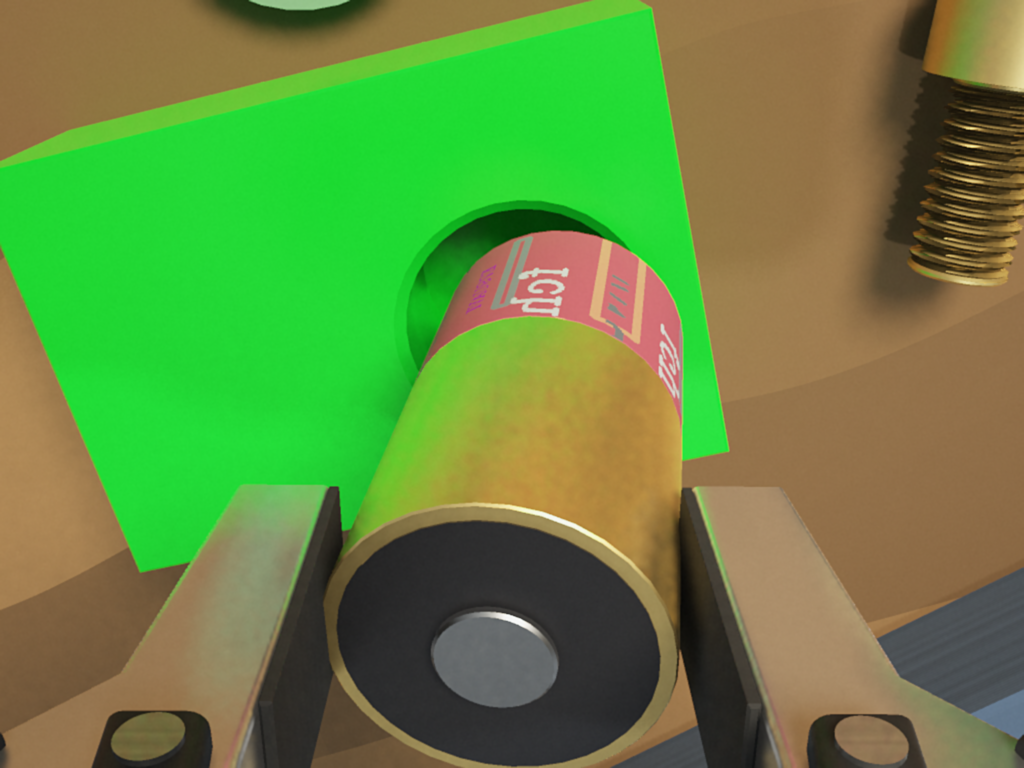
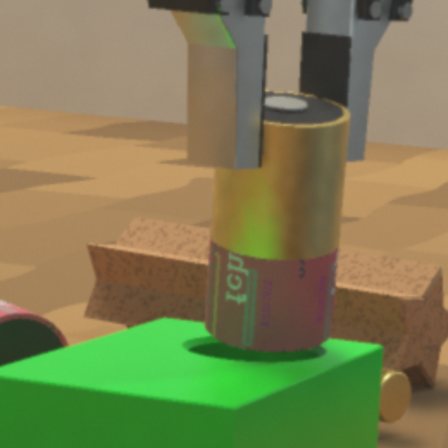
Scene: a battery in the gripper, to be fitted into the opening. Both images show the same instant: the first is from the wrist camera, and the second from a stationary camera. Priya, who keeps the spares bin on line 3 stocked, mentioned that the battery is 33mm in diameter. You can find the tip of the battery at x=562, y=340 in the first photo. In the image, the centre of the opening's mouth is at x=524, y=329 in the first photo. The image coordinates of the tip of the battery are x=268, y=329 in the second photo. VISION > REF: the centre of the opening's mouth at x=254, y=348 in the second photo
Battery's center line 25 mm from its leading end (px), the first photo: x=541, y=438
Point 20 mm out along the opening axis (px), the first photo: x=526, y=383
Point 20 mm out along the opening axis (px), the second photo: x=258, y=273
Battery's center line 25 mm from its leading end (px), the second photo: x=274, y=240
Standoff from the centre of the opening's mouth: 4.3 mm
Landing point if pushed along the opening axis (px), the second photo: x=267, y=345
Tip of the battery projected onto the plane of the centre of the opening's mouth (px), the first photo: x=561, y=330
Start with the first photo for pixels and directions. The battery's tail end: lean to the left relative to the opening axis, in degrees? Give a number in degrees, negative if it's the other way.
+9
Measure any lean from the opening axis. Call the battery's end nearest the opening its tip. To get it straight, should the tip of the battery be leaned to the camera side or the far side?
Lean it 7° to the far side.
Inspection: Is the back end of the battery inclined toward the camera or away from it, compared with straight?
The back end is inclined 7° away from the camera.
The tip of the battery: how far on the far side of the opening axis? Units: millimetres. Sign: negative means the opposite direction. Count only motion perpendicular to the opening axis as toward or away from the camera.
+0.6
